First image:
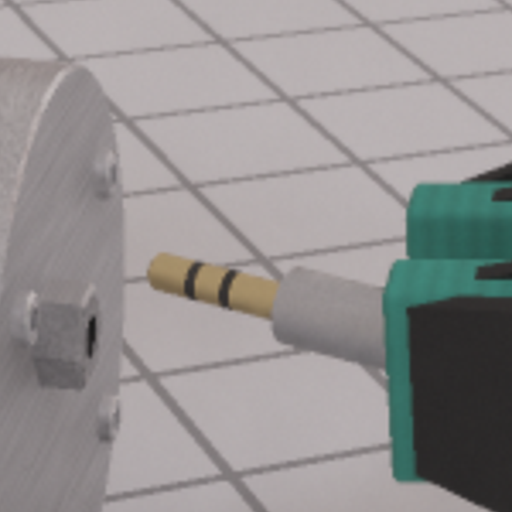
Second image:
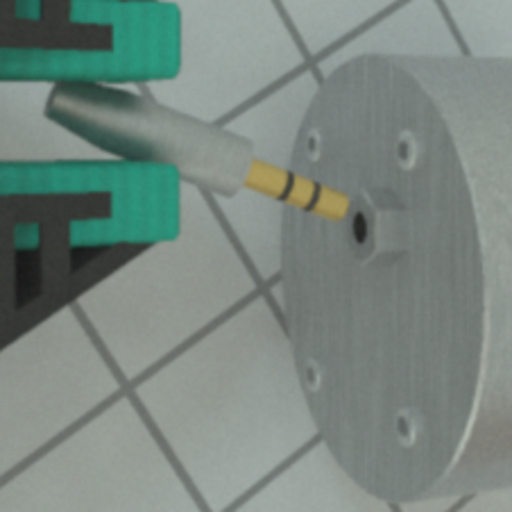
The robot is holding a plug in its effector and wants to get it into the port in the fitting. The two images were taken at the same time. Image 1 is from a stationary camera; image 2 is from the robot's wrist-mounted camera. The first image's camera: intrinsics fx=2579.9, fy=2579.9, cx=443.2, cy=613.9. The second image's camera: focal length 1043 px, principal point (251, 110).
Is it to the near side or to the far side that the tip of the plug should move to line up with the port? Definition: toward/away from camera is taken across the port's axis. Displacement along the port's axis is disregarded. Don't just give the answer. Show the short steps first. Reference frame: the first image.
The first image: tip at (154, 269), port at (90, 336)
The second image: tip at (343, 208), port at (360, 227)
Let g be the gap along the axis, d the offset away from the first image's camera, and s the offset downward in the first image
s ≈ -6.6 mm
In the first image it looks 5.1 mm out along the axis: 0.98 g + 0.2 d = 5.1
In the second image it looks -2.3 mm across the axis (down is positive): 0.84 d - 0.54 s = -2.3
Solving: g = 6.6 mm, d = -7.0 mm
So: far side
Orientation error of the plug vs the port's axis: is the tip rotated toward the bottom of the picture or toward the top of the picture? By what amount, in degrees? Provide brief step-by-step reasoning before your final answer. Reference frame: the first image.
Tip at (154, 269)
20 mm back along its center line: (351, 320)
If it were straight, that would be at (375, 290)
The difference has a component of 32.8 px toward the bottom of the picture
At about 11.41 px/mm, that's 32.8 / 11.41 = 2.9 mm
Its back end leans asin(2.9 / 20) = 8° that way, so its tip points toward the top of the picture
So: 8° up
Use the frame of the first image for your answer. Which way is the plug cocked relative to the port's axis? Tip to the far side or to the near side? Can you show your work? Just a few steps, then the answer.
If it were straight, the plug would be seen about 80° from end-on
It's seen about 61° from end-on
Its back end leans 80 - 61 = 19° to the near side, so its tip points to the far side
So: far side
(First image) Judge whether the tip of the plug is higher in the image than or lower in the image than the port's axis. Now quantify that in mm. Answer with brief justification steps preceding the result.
Tip at (154, 269), port at (90, 336)
Gap along the axis ≈ 6.7 mm
Pushed straight in, it lands at (81, 263)
Its miss has a component of 72.4 px toward the top of the picture
Scale that way ≈ 11.0 px/mm
Offset = 72.4 / 11.0 = 6.6 mm
So: 6.6 mm higher
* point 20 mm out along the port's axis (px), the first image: (303, 357)
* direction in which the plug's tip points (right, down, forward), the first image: [-0.90, -0.27, 0.35]
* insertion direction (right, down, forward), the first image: [-0.99, -0.10, 0.06]
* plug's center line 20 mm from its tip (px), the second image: (190, 149)
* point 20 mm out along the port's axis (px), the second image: (210, 233)
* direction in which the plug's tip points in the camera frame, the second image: [0.87, 0.36, 0.34]
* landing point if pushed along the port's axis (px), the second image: (394, 207)
